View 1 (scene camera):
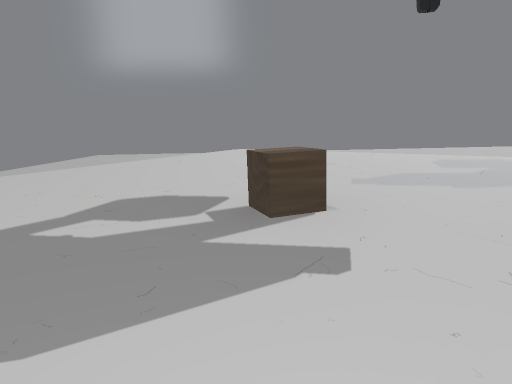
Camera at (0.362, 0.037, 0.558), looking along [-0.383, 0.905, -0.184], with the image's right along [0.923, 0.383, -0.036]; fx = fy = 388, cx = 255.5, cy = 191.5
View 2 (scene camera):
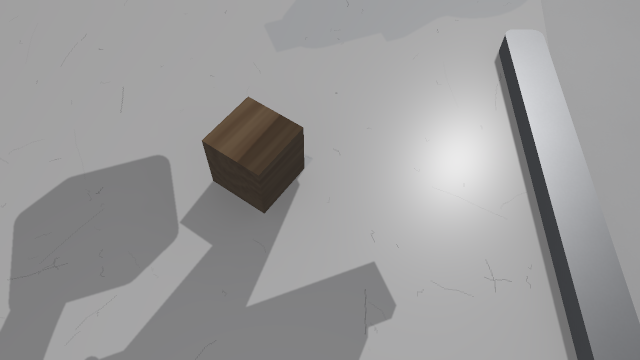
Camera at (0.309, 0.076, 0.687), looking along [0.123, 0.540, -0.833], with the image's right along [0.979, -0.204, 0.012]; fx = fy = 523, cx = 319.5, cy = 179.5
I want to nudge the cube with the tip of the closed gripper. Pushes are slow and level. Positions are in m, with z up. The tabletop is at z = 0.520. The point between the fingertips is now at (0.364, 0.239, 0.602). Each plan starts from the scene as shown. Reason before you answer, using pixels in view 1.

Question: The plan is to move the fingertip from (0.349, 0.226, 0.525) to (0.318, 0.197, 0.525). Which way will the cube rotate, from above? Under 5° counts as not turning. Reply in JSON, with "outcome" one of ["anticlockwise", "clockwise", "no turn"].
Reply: Center of mass: (285, 179)
Path: (385, 186) to (304, 195)
The line of the push goes through the center of mass.
That leaves almost no lever to turn it.
Answer: {"outcome": "no turn"}

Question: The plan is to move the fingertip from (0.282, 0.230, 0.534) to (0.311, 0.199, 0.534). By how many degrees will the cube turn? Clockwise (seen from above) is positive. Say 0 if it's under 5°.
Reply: Center of mass: (285, 179)
Path: (256, 164) to (290, 174)
Looking along the push, its line passes 0.005 m left of the center of mass.
Pushing on the left turns it clockwise.
Answer: 25

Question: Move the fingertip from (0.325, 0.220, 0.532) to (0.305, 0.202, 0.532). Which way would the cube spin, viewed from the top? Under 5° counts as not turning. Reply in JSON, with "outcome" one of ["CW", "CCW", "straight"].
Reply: Center of mass: (285, 179)
Path: (332, 172) to (281, 177)
Looking along the push, its line passes 0.012 m right of the center of mass.
Pushing on the right turns it counterclockwise.
Answer: {"outcome": "CCW"}

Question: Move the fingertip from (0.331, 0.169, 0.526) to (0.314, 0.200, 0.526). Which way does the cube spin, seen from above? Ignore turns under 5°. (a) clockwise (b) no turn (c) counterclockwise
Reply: Center of mass: (285, 179)
Path: (319, 207) to (298, 190)
Looking along the push, its line passes 0.007 m right of the center of mass.
Pushing on the right turns it counterclockwise.
Answer: c

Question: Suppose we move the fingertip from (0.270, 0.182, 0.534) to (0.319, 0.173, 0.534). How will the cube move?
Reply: Center of mass: (285, 179)
Path: (189, 176) to (289, 183)
Looking along the push, its line passes 0.016 m right of the center of mass.
Pushing on the right turns it counterclockwise.
Answer: It slides, and turns counterclockwise by about 30° (seen from above).

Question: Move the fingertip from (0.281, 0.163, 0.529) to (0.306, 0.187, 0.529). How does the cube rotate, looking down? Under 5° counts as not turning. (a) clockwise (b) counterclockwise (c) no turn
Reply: Center of mass: (285, 179)
Path: (188, 198) to (271, 189)
The line of the push goes through the center of mass.
That leaves almost no lever to turn it.
Answer: c

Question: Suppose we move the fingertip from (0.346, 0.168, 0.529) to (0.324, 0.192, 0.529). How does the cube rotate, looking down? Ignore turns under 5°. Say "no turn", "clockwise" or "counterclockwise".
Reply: Center of mass: (285, 179)
Path: (364, 202) to (316, 187)
Looking along the push, its line passes 0.010 m right of the center of mass.
Pushing on the right turns it counterclockwise.
Answer: counterclockwise
